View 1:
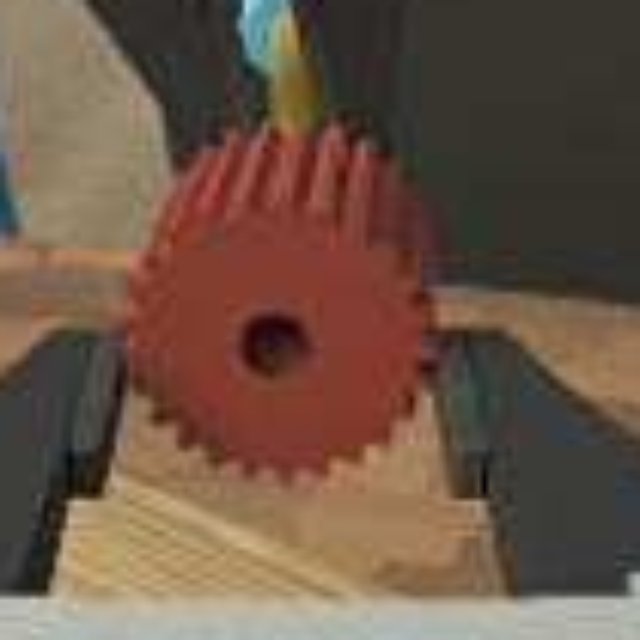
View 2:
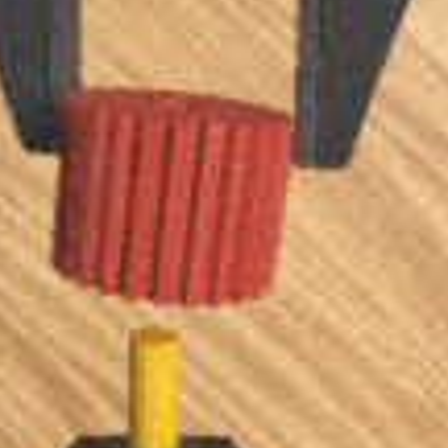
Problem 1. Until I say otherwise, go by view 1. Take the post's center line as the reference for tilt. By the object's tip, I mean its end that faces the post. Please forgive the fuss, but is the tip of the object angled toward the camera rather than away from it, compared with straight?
Yes

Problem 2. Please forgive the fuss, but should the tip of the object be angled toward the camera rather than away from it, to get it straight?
No

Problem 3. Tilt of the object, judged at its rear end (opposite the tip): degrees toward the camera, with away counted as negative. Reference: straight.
-2°

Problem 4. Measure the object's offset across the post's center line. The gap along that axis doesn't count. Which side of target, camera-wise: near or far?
Far.

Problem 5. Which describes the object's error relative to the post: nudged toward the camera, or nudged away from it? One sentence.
It's nudged away from the camera.

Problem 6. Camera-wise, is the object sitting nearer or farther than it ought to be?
farther

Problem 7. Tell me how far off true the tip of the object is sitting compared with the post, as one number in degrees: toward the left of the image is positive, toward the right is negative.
-6°

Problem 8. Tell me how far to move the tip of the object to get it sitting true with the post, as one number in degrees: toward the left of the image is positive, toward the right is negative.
6°
